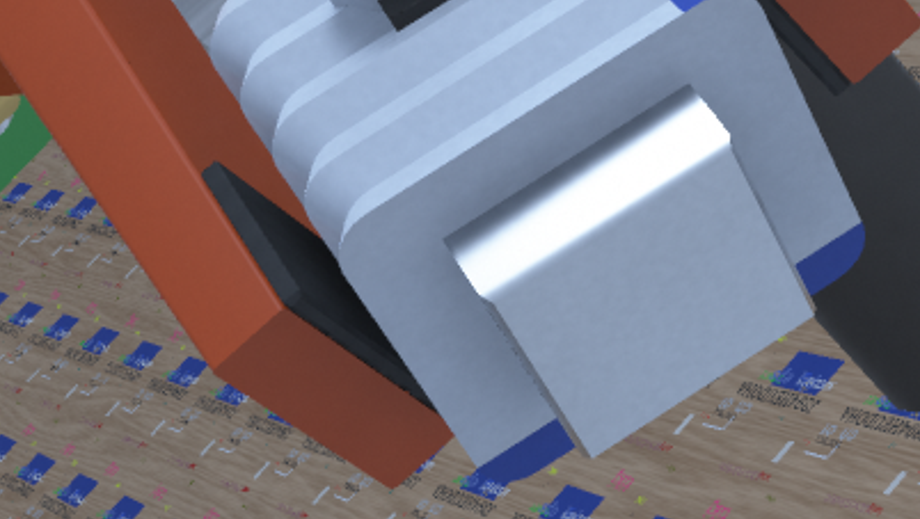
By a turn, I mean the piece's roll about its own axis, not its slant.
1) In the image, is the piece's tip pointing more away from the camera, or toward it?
Toward
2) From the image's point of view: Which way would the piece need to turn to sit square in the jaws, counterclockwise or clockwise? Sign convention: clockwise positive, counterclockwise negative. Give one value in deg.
-12.8
